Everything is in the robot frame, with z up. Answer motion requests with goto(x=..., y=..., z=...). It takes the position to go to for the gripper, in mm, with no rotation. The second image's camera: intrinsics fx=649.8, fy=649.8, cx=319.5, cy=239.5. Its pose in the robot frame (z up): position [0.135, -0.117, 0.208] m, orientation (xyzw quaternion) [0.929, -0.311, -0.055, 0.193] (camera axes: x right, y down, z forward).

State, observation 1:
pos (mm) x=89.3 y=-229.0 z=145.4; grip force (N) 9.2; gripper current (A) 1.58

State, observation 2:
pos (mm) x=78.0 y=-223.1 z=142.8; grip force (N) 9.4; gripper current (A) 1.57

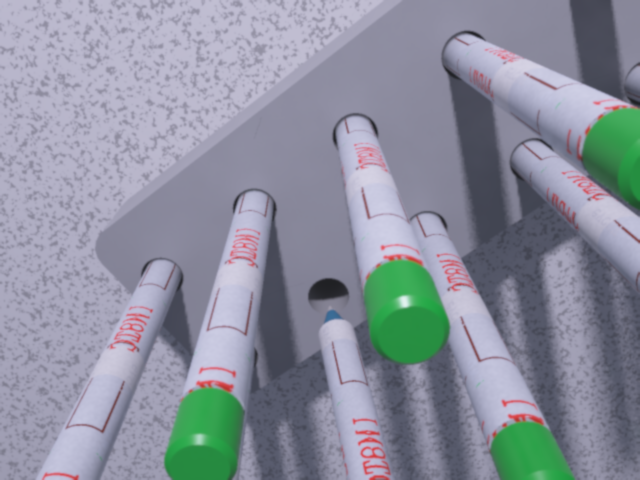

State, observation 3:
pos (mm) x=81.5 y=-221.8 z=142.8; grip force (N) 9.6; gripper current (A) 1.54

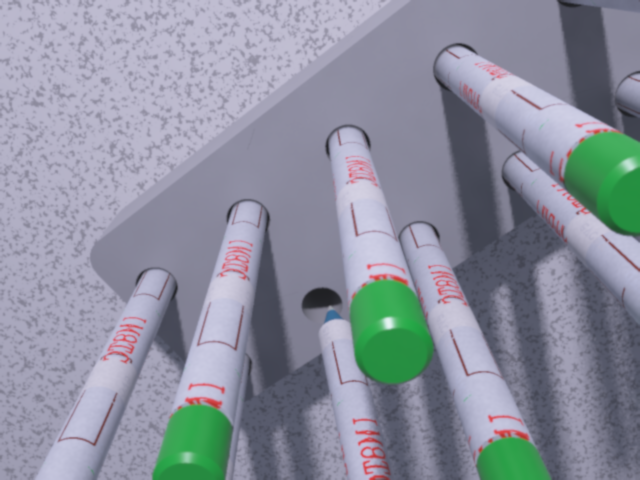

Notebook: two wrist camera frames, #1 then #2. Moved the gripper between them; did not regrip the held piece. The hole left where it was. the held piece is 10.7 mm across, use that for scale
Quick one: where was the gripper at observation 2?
x=78.0 y=-223.1 z=142.8

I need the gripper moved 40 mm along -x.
goto(x=41.5, y=-221.8, z=142.8)

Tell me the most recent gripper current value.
1.54 A
